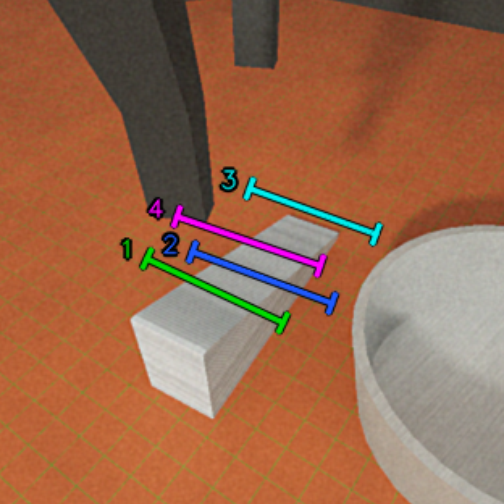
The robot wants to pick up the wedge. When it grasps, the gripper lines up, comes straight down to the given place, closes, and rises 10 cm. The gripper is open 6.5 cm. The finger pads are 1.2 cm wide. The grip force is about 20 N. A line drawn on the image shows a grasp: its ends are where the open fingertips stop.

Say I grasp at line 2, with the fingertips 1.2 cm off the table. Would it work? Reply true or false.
true
